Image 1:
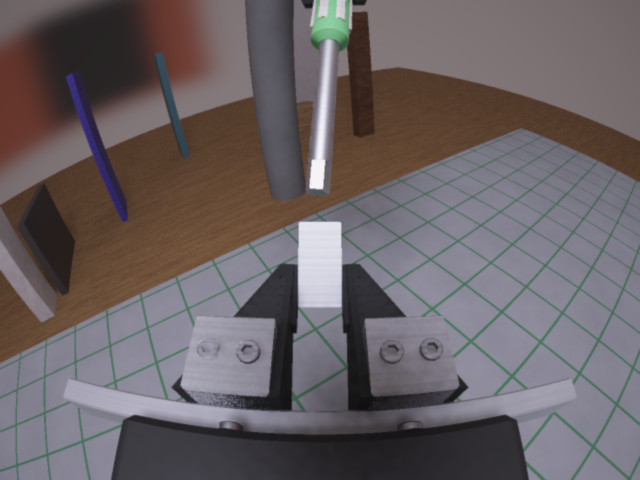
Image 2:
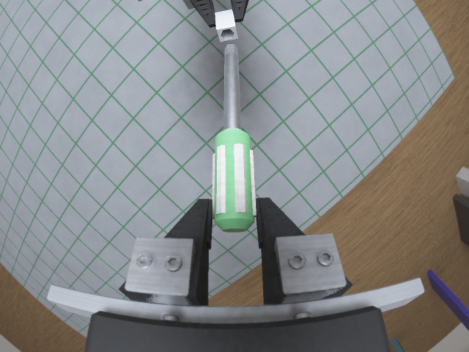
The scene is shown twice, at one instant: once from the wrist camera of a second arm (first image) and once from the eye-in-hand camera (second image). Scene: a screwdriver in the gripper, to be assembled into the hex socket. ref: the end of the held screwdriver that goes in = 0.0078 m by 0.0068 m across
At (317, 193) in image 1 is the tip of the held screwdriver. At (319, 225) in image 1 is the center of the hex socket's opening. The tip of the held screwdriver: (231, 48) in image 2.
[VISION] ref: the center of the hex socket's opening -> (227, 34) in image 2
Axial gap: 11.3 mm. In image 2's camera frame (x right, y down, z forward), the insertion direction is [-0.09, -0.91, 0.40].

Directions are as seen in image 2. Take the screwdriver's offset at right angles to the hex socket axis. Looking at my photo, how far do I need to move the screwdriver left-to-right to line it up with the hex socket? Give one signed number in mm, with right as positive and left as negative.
-1.0 mm
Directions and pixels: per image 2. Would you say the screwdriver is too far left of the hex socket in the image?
No
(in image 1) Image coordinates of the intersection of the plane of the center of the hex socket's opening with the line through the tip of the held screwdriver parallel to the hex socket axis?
(317, 228)
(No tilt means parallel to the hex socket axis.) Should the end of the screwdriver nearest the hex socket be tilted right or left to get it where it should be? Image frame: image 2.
left
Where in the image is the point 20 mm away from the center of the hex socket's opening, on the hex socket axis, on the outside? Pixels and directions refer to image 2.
(229, 52)
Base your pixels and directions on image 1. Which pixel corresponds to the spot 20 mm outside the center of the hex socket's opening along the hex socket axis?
(319, 163)
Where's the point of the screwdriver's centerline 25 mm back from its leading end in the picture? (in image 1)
(322, 124)
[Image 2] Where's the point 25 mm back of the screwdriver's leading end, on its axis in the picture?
(231, 75)
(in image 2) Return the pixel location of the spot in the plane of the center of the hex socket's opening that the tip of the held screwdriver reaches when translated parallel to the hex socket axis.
(229, 38)
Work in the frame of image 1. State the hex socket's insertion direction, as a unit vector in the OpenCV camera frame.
[0.00, 0.99, -0.17]
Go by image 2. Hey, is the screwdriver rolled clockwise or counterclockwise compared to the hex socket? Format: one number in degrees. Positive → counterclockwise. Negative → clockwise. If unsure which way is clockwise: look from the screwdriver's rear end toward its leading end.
-6.8
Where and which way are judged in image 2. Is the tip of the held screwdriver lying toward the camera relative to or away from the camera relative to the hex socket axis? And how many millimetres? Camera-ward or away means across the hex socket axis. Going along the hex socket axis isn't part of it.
3.4 mm away
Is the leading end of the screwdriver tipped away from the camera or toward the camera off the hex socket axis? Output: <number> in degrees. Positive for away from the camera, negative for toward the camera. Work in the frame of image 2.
-0.4
